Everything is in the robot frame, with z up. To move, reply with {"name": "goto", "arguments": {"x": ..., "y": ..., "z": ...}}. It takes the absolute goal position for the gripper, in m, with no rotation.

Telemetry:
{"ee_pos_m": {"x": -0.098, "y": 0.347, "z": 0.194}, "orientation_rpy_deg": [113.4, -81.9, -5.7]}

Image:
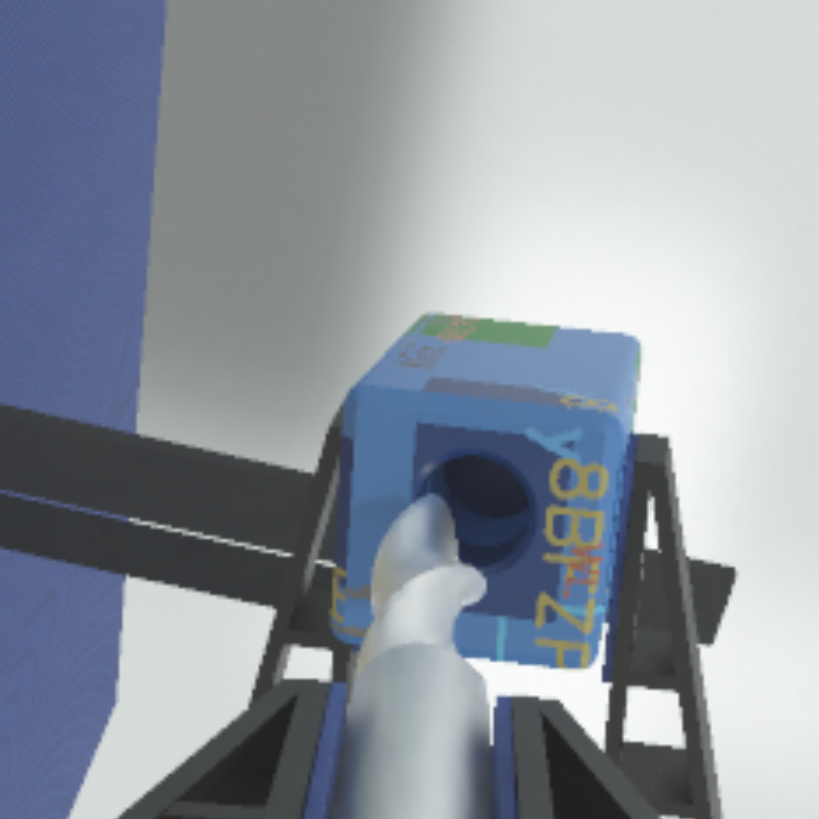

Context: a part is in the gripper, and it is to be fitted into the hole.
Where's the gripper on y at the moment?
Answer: 0.347 m
